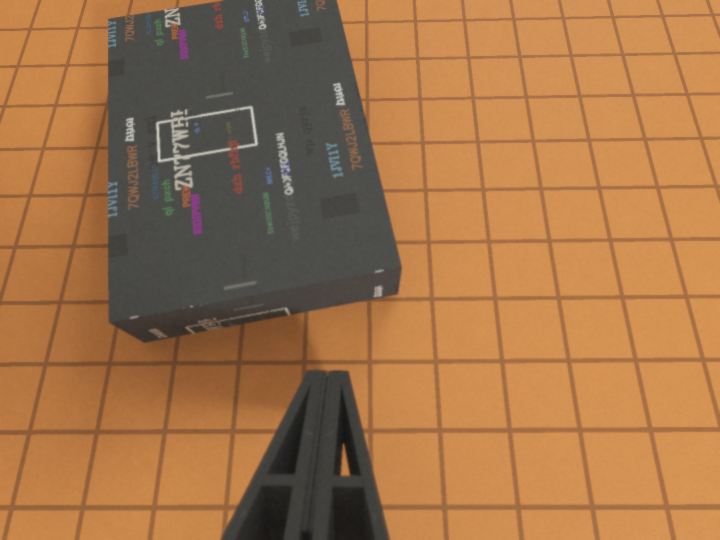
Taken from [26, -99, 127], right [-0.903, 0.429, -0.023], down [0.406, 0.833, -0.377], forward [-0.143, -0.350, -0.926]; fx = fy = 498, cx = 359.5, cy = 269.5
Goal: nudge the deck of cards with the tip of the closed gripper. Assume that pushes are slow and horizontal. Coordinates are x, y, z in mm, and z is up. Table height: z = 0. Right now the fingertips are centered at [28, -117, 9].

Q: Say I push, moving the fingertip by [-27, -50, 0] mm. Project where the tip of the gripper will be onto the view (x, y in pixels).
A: [344, 187]

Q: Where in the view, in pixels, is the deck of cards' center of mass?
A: [245, 149]

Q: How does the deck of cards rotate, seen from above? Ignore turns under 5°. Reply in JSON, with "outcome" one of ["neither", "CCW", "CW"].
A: {"outcome": "CCW"}

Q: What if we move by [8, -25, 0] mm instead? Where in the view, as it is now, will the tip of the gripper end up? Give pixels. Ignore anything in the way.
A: [259, 319]

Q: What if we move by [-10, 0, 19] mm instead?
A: [368, 363]

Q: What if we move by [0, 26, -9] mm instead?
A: [378, 509]

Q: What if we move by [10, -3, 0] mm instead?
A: [286, 406]
